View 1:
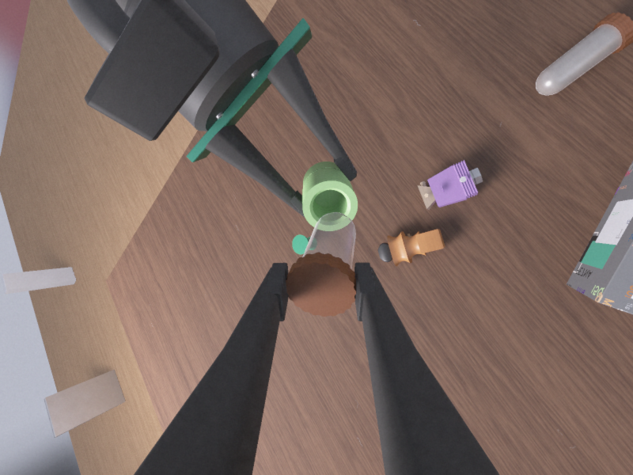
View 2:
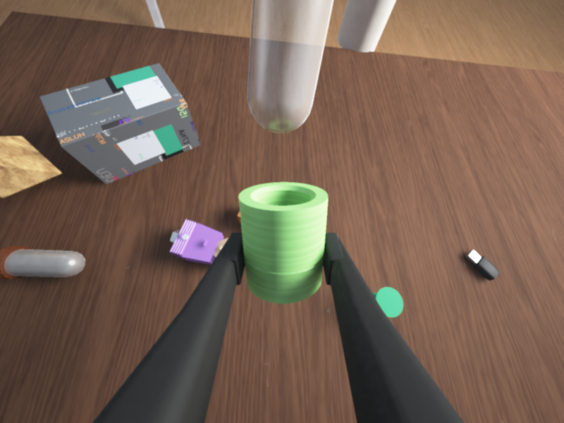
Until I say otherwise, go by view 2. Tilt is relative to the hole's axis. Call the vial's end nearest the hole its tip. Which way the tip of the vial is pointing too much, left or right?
It points too much to the left.

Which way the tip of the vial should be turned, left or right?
It should be turned to the right.

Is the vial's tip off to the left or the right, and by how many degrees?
The left, 8.9°

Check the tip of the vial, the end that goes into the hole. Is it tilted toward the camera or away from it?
Away from it

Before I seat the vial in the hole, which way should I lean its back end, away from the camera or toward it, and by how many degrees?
Away from the camera, by 9.8 degrees.

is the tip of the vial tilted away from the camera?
yes

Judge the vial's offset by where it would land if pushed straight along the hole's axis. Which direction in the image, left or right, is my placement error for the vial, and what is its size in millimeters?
Left, 2.6 mm

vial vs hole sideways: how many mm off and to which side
2.6 mm, left
